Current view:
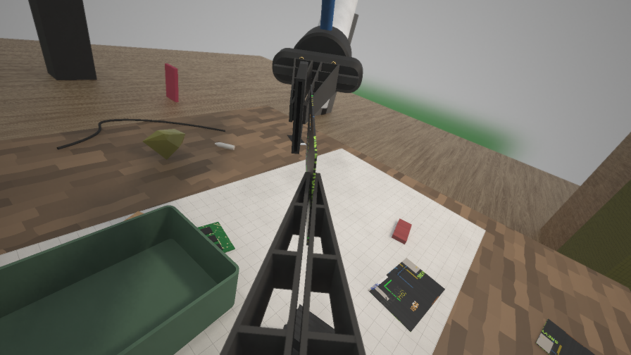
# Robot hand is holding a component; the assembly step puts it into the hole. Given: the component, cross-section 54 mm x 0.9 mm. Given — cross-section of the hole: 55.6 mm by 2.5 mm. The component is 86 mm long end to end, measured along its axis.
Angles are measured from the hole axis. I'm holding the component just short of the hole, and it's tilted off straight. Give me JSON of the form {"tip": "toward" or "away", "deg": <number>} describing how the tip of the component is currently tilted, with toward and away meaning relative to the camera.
{"tip": "away", "deg": 2}

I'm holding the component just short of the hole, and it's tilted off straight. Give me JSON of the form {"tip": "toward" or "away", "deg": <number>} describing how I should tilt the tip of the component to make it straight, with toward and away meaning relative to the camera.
{"tip": "toward", "deg": 2}

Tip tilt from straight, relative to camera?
2° away from the camera.

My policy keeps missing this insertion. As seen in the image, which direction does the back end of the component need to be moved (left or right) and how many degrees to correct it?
Left, 3 degrees

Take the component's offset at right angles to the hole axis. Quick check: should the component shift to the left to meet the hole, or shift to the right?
It should shift to the left.

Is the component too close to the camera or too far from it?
Too close

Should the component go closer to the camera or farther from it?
Farther
